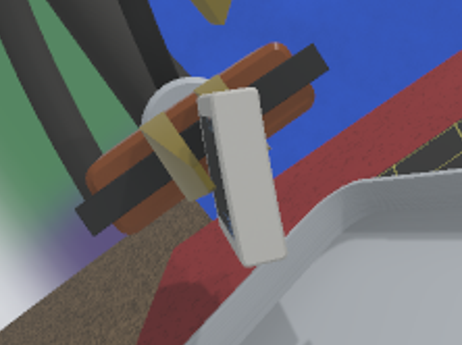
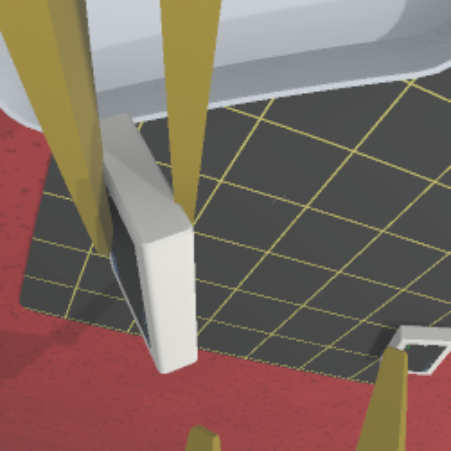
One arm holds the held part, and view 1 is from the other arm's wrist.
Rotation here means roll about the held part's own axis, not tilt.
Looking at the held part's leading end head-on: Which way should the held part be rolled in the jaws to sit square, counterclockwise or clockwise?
Counterclockwise

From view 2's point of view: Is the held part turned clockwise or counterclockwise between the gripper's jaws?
Counterclockwise

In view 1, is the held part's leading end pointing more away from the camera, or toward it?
Toward

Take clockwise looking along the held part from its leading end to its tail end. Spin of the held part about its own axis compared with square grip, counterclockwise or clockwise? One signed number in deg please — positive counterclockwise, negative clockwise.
-25
